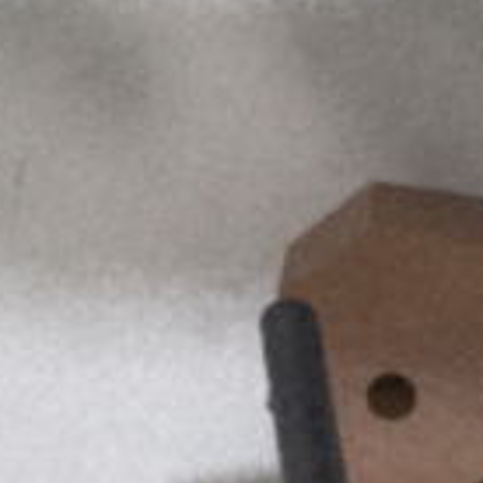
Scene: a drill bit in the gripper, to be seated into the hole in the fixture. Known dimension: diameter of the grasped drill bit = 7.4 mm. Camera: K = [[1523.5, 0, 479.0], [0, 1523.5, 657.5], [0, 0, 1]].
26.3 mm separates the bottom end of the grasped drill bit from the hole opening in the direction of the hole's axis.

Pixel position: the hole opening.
(391, 397)
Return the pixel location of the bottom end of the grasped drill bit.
(288, 318)
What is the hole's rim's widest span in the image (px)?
52 px
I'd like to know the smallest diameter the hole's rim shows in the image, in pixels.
48 px
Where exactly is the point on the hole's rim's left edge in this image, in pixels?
(365, 394)
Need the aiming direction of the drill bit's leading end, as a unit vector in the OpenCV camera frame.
[-0.18, -0.77, 0.61]
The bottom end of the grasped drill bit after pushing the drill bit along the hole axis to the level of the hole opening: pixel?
(299, 249)
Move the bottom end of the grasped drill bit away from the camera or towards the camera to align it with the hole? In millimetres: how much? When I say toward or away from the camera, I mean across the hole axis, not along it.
Away, 20.5 mm
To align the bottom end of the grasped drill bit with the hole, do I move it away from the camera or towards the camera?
Away
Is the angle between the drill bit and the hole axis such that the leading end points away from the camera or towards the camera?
Towards
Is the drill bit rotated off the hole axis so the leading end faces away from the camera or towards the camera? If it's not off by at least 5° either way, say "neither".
Towards
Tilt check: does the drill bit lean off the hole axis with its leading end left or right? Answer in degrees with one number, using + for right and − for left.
-10
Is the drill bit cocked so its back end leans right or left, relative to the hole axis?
Right
